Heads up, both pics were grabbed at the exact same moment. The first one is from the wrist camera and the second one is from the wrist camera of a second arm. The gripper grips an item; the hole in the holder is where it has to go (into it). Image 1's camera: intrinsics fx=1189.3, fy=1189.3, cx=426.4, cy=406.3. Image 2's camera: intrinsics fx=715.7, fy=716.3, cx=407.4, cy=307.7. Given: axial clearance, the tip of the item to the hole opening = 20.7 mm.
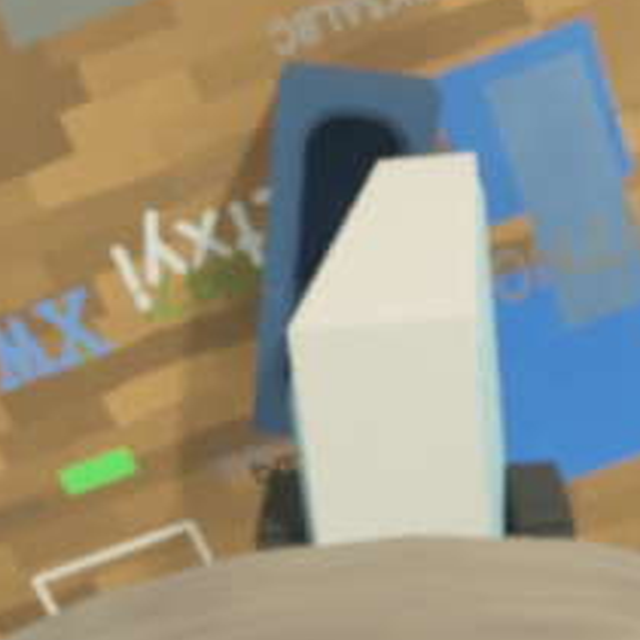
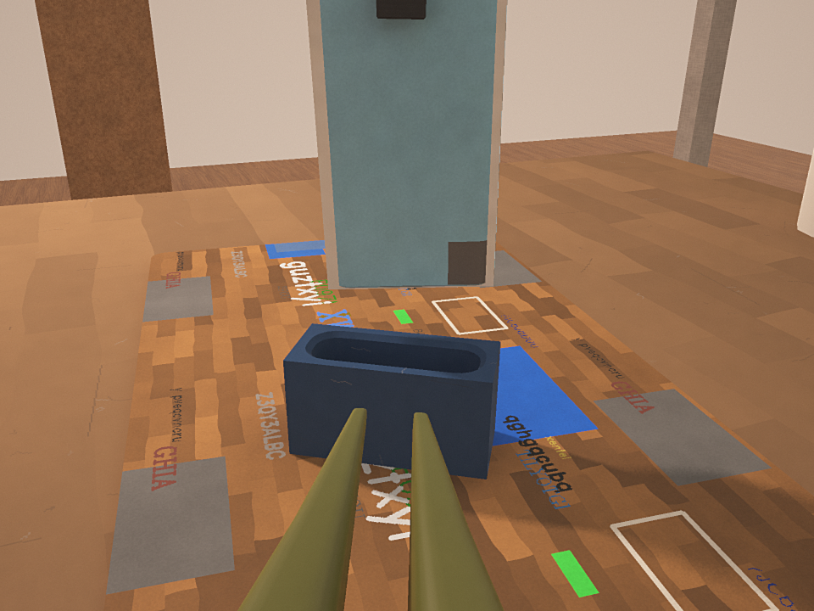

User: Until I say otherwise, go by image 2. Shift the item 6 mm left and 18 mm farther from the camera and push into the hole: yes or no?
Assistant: No. That move goes the wrong way. Swing the item's rear end 5° farther from the camera, pivoting on its tip. Twist it 12° clockwise, as seen from its rear end. Move the item 6 mm left and 18 mm closer to the camera. Then slide it straight in.
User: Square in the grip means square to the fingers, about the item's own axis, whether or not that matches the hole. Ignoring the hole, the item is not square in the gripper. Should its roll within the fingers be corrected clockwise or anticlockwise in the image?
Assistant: Clockwise
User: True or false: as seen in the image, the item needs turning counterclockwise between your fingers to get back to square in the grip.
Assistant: False
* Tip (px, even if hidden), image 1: (442, 321)
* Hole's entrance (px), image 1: (342, 271)
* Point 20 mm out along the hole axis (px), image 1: (341, 298)
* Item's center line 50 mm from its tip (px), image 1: (432, 414)
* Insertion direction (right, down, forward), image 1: [-0.05, -0.35, 0.94]
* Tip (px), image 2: (411, 277)
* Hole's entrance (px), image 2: (395, 350)
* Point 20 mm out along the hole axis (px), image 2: (395, 298)
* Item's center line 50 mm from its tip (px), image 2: (410, 141)
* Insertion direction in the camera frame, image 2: [-0.01, 0.92, 0.40]
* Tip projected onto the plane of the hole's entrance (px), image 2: (411, 329)
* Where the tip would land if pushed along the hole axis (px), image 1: (435, 291)
